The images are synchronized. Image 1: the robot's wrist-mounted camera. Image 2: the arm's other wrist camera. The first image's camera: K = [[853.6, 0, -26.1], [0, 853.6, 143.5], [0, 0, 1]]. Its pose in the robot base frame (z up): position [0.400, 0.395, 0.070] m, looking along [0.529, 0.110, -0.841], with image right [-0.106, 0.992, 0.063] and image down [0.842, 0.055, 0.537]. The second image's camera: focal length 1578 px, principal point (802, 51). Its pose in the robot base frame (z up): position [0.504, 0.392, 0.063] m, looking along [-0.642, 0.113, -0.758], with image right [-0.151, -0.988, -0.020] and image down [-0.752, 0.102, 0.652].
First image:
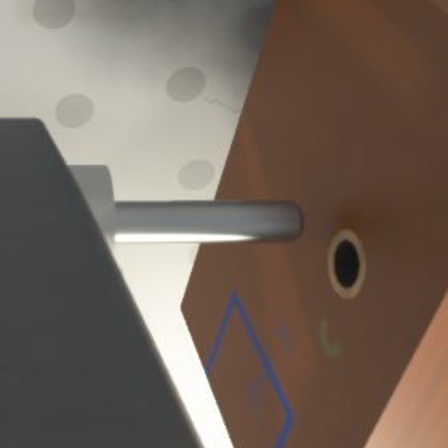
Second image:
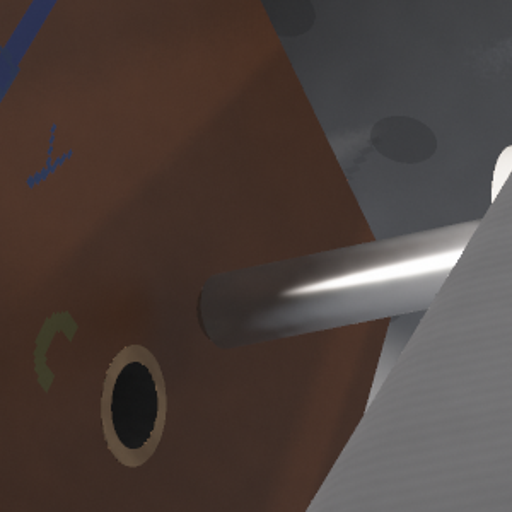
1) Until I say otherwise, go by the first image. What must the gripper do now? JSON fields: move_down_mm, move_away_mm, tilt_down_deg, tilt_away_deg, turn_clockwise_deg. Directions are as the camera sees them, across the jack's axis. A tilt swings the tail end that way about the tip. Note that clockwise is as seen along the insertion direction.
{"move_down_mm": 3.6, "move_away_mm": -4.5, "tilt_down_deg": -3, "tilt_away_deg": -6, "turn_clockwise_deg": 0}
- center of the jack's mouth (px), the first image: (346, 264)
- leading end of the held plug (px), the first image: (298, 221)
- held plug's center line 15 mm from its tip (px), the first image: (137, 222)
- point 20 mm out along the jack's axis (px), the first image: (125, 254)
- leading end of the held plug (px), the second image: (211, 313)
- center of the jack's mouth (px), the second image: (134, 405)
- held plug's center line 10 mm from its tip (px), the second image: (387, 277)
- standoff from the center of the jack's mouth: 2.2 mm
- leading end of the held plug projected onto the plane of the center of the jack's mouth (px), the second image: (172, 317)
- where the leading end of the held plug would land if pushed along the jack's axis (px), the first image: (320, 222)

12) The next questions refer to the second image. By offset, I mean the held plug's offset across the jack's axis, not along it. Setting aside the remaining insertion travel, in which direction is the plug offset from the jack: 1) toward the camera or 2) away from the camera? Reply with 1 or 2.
2
